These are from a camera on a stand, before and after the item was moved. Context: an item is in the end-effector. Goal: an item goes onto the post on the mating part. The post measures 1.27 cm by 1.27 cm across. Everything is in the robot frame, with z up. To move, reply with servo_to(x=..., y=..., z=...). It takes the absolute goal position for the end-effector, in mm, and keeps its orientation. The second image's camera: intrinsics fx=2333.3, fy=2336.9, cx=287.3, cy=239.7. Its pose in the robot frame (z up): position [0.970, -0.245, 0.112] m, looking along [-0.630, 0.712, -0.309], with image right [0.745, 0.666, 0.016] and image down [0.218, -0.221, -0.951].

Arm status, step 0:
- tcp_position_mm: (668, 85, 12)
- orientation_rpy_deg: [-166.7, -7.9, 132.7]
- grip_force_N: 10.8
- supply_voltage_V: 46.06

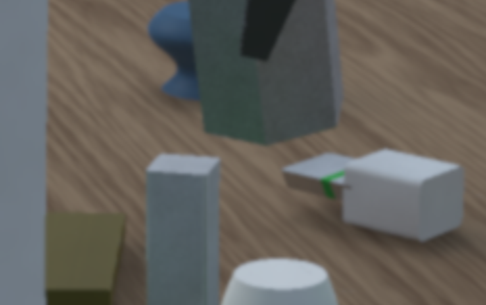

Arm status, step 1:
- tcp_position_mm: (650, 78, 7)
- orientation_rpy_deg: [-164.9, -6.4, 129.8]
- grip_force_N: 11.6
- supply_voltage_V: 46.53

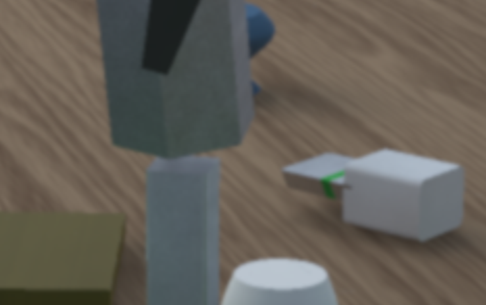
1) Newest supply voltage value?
46.53 V
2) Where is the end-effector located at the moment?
(650, 78, 7)
